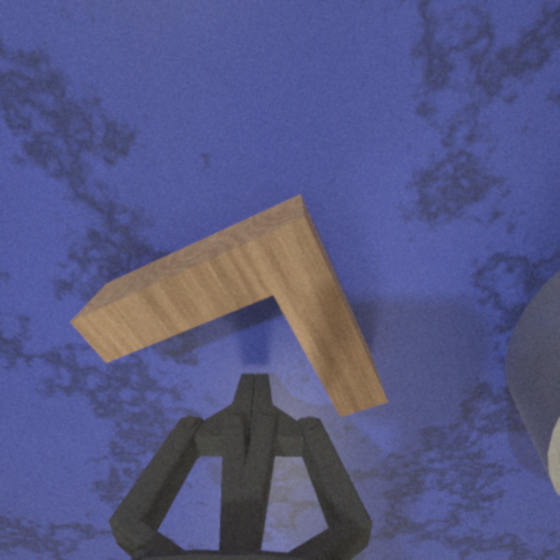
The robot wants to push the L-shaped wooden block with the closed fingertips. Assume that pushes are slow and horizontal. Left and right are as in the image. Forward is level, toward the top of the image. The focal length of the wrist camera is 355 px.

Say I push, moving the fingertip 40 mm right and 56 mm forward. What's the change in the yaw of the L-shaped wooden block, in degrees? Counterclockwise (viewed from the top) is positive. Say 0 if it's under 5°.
53

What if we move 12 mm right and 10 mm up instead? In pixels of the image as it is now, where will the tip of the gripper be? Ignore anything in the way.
(285, 402)
